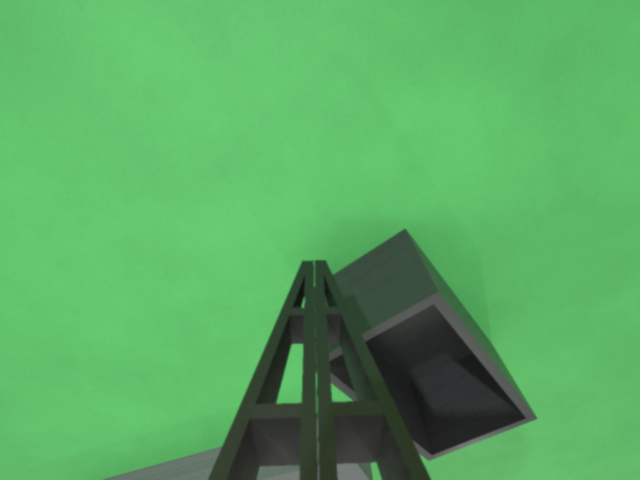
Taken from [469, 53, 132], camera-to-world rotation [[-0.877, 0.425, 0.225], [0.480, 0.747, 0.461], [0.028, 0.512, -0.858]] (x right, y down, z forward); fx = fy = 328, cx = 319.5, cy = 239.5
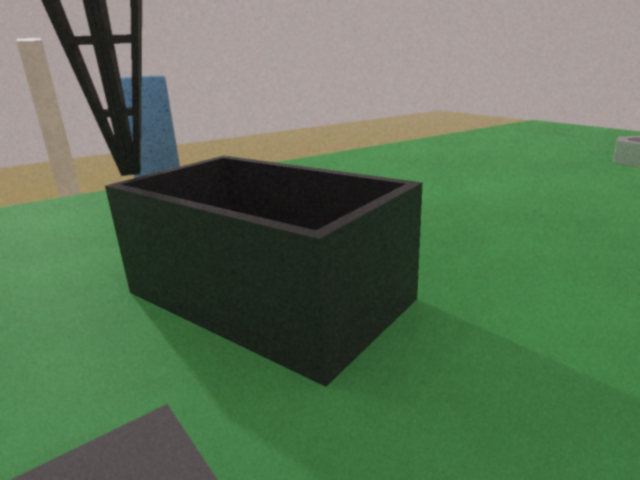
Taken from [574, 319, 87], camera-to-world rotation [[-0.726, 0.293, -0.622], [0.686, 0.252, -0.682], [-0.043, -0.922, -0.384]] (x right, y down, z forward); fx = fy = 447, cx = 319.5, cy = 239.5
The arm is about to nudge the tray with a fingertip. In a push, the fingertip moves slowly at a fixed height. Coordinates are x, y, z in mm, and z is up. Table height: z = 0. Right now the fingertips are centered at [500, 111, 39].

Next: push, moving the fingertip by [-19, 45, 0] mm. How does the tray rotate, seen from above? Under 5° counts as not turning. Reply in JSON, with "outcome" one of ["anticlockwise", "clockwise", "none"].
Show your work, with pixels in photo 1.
The push goes from [314, 266] to [411, 327].
In photo 1, it goes mostly right.
The center of mass is at [415, 345]. Projected to the push's height, it's at [428, 381].
The push's line passes above the center of mass.
Pushing right, above the center of mass, turns it clockwise.
Answer: {"outcome": "clockwise"}

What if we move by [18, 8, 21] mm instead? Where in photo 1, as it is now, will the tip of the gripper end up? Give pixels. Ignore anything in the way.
[277, 348]

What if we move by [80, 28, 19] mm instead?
[169, 430]

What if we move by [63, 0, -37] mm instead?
[200, 274]

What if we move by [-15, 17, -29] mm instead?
[363, 240]

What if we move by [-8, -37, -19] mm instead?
[278, 145]

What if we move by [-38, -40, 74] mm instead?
[523, 252]

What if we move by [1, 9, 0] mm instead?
[322, 285]
